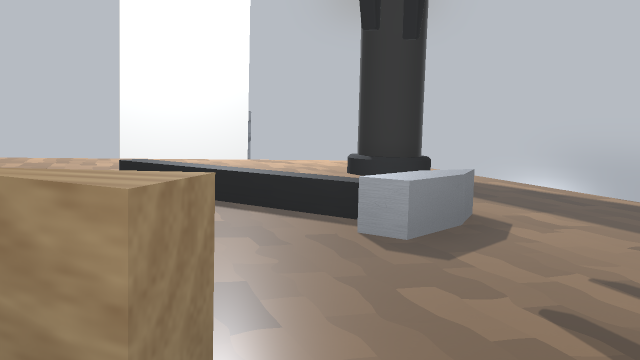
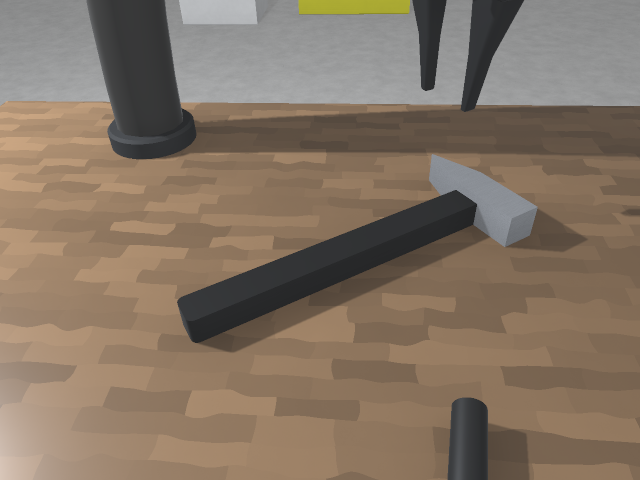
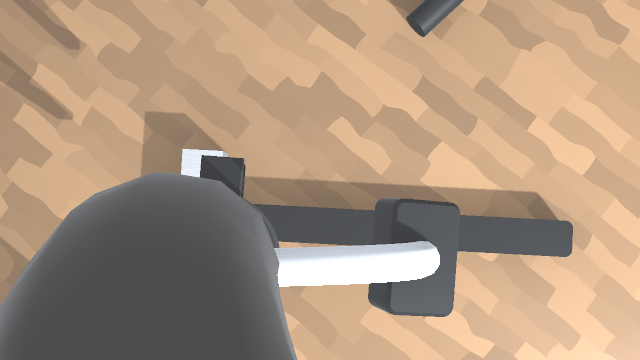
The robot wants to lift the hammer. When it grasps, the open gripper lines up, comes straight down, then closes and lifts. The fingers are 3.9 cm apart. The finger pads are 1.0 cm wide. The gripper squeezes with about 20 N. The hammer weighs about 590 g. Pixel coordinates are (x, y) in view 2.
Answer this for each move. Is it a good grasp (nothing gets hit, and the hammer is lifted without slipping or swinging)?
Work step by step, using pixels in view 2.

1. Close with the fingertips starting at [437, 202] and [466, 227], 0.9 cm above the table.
Way in: clear.
The fingers overlap it by 1.2 cm from their tips.
Width at the pads: 2.5 cm
Once gripped, the pads press on it head-on.
Weight: about 590 g
Center of mass: [464, 207], 1.2 cm horizontally from the middle of where it's gripped
The pads can hold that.
Answer: Yes
